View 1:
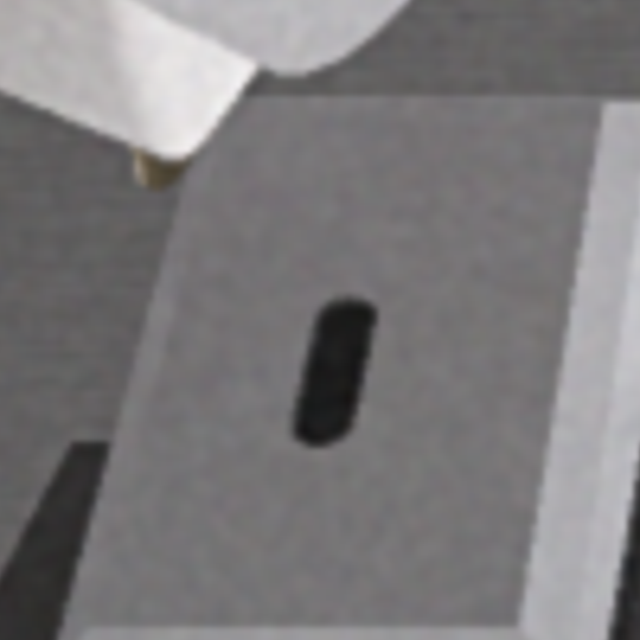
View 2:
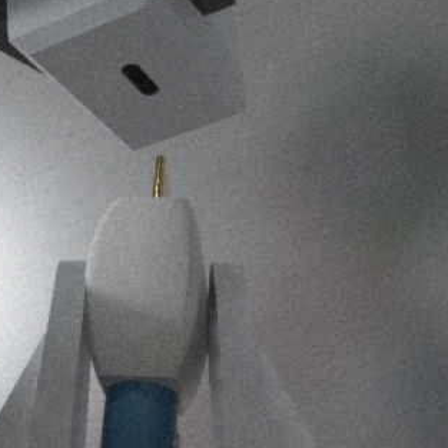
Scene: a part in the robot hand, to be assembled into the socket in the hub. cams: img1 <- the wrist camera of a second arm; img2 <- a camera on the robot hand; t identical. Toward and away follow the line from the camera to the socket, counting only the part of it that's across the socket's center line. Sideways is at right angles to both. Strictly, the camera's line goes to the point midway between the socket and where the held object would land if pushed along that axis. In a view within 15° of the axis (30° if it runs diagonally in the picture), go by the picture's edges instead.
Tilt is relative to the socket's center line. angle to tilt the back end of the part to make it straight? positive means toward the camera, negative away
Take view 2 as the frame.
-3°
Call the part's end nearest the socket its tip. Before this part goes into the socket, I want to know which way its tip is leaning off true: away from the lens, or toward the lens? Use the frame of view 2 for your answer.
Away from the lens
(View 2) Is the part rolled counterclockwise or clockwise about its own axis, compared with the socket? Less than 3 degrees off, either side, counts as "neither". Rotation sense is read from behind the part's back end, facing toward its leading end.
clockwise
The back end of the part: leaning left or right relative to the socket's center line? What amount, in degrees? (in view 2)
10 degrees left
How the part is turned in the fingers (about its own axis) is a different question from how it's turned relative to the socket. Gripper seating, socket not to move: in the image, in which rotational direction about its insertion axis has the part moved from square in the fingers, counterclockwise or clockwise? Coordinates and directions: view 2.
Counterclockwise
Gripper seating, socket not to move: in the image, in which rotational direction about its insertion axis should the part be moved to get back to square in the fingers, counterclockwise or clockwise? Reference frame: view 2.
Clockwise
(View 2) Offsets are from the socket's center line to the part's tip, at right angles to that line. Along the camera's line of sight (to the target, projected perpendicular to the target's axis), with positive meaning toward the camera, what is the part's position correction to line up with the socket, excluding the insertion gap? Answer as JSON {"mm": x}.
{"mm": -1}
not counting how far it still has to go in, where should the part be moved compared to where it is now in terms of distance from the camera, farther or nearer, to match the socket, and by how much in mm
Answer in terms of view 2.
farther, 1 mm
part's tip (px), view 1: (196, 127)
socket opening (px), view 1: (334, 370)
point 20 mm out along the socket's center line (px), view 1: (234, 53)
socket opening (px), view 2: (140, 80)
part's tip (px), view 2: (163, 169)
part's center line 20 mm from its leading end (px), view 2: (151, 298)
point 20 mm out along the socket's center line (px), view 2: (153, 198)
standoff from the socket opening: 16 mm
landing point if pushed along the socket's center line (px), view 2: (151, 72)
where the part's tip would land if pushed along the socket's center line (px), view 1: (282, 381)
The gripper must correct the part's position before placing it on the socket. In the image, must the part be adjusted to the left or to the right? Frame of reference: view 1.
To the right
